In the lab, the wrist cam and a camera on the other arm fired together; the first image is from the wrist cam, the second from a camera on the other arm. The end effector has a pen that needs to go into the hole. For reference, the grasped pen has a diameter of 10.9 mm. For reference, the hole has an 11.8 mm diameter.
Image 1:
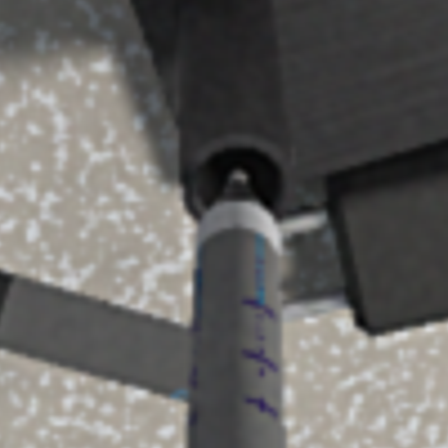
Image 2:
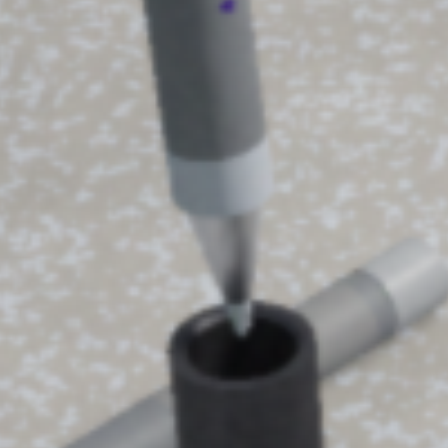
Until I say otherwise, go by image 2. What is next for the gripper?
Tilt the pen's back end 2.2 deg to the right and 3.7 deg toward the viewer, pivoting on its leading end. Move the pen 2.1 mm toward the viewer. Then slide it straight in.
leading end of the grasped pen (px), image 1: (237, 174)
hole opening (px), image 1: (238, 187)
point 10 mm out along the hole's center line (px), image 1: (241, 227)
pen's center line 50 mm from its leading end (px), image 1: (236, 383)
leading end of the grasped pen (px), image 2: (241, 331)
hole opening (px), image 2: (241, 344)
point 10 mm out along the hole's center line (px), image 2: (234, 268)
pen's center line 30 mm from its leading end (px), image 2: (208, 87)
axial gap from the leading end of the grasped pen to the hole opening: 0.2 mm
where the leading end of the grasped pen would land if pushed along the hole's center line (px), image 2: (241, 332)
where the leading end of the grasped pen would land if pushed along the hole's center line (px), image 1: (237, 174)

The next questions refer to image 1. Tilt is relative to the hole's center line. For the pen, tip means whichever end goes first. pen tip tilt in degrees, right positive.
2.4

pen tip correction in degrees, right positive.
-2.4
